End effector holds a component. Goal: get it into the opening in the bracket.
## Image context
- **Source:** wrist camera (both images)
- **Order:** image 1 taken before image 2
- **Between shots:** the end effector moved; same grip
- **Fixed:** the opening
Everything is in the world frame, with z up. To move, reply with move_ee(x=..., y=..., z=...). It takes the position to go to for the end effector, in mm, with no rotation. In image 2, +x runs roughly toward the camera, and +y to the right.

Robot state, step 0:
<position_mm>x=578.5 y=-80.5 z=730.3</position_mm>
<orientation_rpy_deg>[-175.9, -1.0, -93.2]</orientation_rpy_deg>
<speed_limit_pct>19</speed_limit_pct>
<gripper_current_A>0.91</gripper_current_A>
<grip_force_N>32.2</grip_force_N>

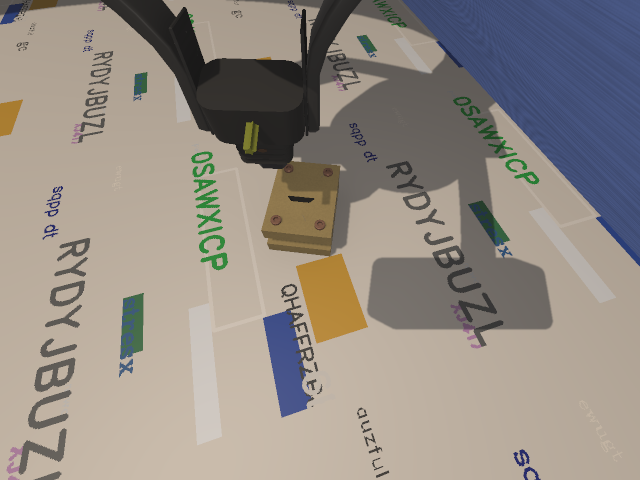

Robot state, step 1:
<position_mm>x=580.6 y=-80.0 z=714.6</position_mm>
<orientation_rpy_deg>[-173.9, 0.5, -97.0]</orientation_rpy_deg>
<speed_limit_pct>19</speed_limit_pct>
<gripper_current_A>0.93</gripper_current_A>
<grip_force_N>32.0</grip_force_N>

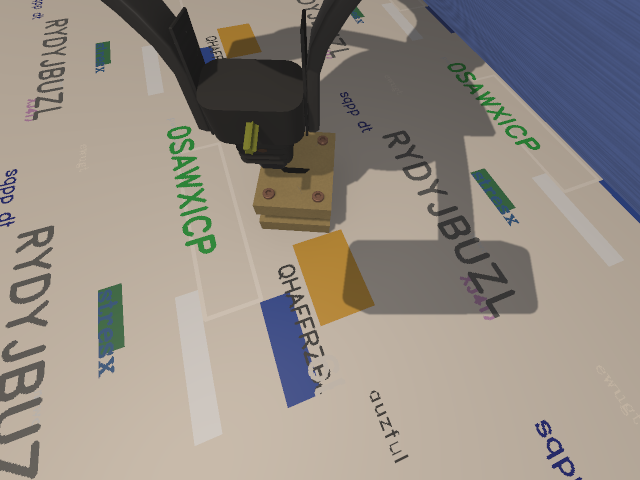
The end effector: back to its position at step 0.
move_ee(x=578.5, y=-80.5, z=730.3)
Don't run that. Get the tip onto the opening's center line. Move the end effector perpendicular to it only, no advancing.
move_ee(x=581.8, y=-71.4, z=714.6)
